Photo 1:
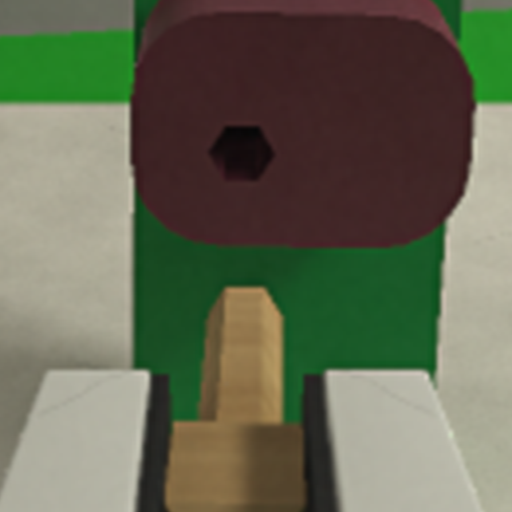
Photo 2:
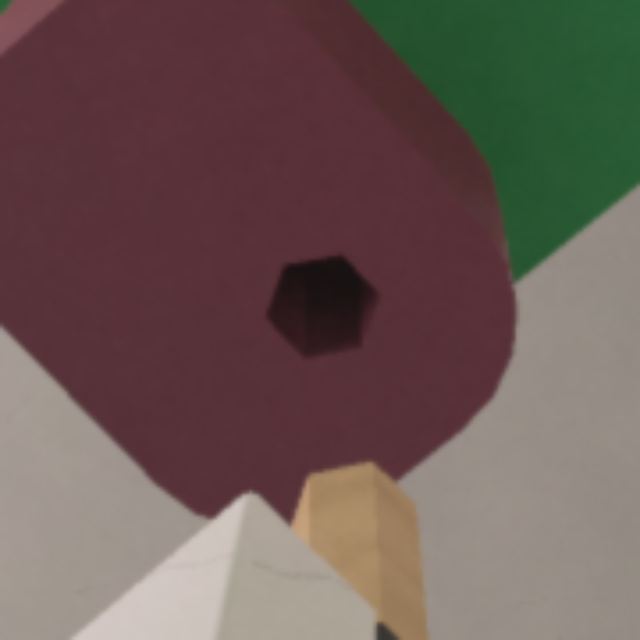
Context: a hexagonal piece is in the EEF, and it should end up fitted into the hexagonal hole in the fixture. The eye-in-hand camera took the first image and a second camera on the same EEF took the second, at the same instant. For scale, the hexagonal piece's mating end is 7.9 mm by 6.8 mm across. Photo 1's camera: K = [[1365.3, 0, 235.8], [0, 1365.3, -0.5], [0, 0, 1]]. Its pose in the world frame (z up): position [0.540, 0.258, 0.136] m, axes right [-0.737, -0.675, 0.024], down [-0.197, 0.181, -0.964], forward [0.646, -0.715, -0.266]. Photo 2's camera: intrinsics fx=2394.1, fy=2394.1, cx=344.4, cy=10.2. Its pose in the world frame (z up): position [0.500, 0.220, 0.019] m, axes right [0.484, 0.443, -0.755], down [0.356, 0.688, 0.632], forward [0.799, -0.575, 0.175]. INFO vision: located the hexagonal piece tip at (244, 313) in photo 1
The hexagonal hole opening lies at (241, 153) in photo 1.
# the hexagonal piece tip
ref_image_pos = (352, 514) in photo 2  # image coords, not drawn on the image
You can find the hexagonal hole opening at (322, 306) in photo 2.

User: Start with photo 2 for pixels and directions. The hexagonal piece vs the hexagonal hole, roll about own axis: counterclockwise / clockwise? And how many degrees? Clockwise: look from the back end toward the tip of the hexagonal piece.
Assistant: Counterclockwise, 1 degree
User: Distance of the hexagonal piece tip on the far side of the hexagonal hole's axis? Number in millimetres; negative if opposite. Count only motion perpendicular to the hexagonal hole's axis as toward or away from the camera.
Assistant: -2
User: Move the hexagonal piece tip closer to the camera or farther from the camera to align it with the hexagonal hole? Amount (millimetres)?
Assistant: Farther, 2 mm
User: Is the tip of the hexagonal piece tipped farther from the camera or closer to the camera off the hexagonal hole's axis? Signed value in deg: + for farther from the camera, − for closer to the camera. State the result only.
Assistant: -1
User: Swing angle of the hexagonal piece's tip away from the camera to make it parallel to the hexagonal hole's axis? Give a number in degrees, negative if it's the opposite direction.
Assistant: +1
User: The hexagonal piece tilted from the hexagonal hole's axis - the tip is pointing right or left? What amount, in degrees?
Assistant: Left, 1 degree
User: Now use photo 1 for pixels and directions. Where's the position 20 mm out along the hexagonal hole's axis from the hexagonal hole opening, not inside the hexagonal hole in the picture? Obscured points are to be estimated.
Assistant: (242, 215)
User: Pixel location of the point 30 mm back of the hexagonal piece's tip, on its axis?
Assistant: (237, 481)
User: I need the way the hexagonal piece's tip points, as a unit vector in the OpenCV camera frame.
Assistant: [0.03, -0.26, 0.96]
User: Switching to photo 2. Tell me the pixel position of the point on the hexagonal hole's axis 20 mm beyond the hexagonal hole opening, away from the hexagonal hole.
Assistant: (320, 419)
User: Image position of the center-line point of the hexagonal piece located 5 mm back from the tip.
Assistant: (354, 555)
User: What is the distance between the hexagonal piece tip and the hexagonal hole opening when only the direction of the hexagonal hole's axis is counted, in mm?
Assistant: 38 mm
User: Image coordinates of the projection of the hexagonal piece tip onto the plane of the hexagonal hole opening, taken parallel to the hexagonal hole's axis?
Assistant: (351, 279)
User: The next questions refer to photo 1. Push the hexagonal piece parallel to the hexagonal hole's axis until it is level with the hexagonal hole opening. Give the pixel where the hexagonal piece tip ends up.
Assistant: (243, 175)
